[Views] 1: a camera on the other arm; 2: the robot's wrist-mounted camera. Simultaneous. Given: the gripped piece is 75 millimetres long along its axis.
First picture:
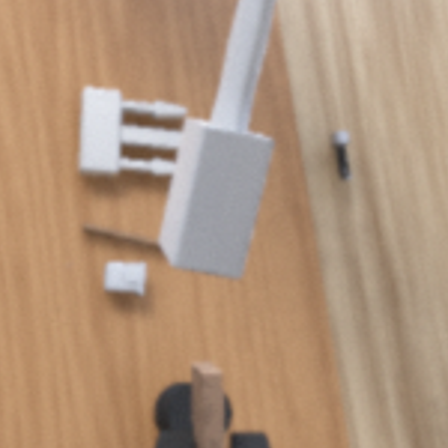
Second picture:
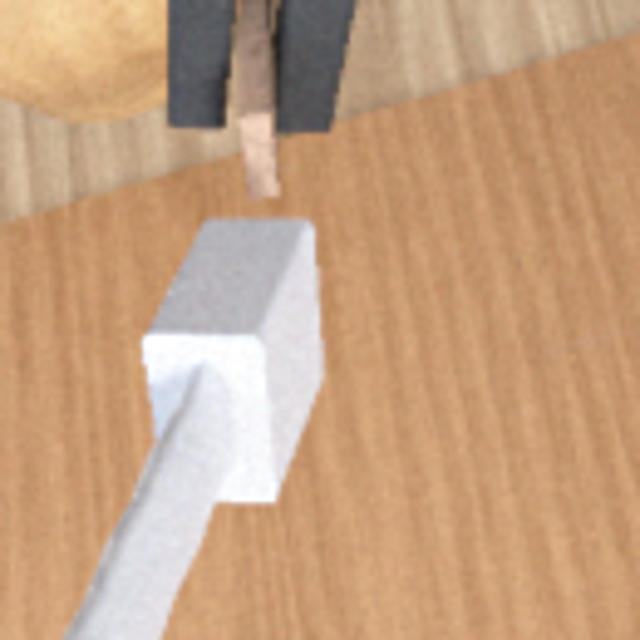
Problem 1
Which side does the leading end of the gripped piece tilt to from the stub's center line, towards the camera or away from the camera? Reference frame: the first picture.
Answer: away

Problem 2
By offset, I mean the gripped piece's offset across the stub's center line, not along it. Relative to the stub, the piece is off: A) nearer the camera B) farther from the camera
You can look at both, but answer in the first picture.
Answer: B

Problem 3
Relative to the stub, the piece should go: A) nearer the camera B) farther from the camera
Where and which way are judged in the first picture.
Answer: A

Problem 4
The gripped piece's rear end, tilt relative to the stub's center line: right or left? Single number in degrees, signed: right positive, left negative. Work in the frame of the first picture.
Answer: 15

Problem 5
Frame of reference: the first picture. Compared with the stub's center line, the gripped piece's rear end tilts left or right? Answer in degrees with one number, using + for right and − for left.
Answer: 15

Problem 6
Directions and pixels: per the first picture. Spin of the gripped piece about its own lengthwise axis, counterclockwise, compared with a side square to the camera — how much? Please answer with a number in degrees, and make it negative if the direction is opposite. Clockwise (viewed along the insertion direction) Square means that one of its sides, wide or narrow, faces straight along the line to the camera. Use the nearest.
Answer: 11

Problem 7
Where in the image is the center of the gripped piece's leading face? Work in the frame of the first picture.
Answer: x=197, y=261

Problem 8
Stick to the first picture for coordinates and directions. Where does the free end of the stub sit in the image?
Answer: x=206, y=367

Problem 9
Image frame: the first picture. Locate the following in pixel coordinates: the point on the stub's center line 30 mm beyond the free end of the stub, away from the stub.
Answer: x=196, y=116

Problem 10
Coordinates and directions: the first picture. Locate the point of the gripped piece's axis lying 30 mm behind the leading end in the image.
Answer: x=253, y=15

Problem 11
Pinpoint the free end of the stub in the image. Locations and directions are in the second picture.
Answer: x=259, y=157

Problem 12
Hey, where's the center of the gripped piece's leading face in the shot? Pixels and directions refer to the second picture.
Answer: x=264, y=299

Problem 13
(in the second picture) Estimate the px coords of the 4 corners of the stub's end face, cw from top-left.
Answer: x=238, y=118, x=269, y=113, x=278, y=195, x=249, y=199

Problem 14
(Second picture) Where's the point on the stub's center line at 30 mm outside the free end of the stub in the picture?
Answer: x=264, y=419

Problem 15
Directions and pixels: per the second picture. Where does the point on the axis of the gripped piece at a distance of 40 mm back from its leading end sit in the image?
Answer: x=117, y=627

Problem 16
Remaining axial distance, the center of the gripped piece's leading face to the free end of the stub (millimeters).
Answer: 13 mm

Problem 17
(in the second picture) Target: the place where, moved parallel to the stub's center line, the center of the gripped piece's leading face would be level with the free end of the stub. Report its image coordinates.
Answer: x=262, y=197

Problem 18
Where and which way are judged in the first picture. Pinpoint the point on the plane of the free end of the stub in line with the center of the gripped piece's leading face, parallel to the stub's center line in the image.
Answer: x=201, y=362

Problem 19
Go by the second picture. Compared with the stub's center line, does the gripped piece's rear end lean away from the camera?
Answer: no

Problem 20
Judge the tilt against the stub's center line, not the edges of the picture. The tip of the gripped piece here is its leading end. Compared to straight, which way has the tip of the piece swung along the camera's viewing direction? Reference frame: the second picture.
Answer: Away from the camera
